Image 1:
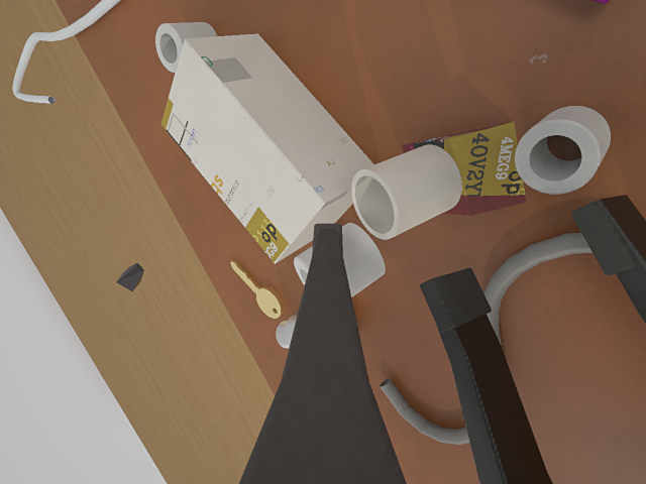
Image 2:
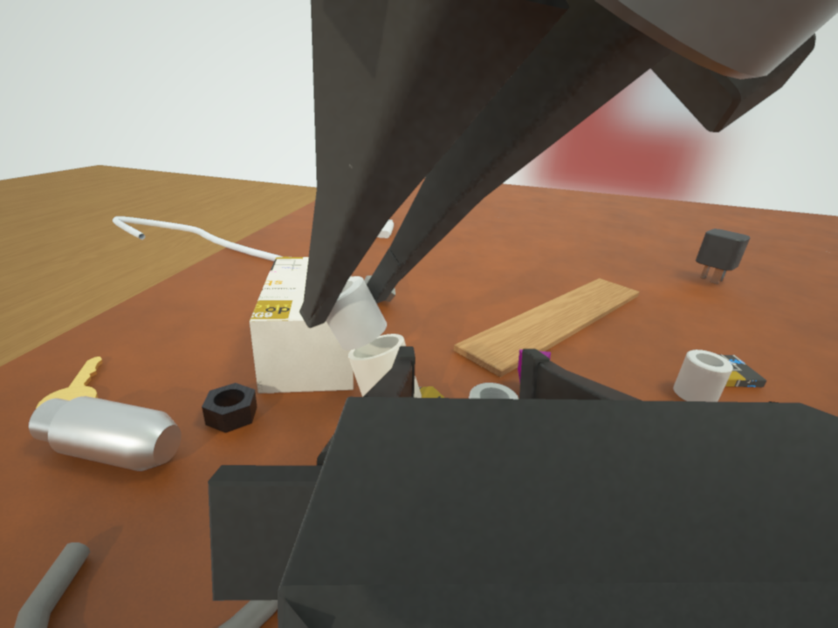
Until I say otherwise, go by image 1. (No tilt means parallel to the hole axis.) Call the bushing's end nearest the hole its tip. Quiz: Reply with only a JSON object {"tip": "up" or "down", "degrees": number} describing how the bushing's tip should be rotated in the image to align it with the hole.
{"tip": "down", "degrees": 8}

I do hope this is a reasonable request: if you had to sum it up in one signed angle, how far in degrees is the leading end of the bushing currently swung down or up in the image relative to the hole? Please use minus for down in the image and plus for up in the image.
+8°

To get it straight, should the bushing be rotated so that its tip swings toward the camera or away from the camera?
Away from the camera

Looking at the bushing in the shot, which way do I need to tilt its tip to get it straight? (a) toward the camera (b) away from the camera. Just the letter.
b

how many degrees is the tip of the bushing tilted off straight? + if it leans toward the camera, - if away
+8°

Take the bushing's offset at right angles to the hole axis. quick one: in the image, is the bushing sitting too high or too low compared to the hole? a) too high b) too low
b

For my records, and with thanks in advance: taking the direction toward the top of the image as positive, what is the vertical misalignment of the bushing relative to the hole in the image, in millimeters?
-12 mm

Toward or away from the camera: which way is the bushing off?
Toward the camera

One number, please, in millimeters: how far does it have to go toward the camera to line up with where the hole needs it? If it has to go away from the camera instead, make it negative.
-1 mm
